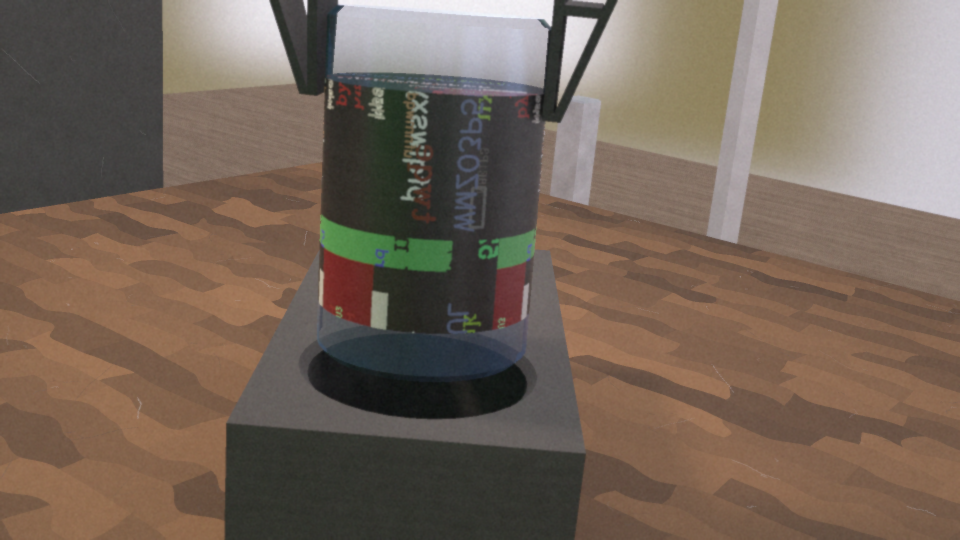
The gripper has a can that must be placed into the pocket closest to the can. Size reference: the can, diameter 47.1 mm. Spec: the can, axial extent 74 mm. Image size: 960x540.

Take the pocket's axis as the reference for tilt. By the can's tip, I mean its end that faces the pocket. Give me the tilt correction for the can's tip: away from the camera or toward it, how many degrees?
Away from the camera, 4°
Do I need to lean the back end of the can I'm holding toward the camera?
Yes.
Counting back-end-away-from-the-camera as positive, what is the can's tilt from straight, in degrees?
4 degrees
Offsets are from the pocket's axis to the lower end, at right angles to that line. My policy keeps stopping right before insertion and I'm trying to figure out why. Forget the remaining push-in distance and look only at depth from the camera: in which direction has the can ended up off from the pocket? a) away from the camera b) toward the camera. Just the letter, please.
a
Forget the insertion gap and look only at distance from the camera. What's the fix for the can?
Move it toward the camera.
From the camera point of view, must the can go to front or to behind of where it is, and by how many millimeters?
To front, 1.4 mm
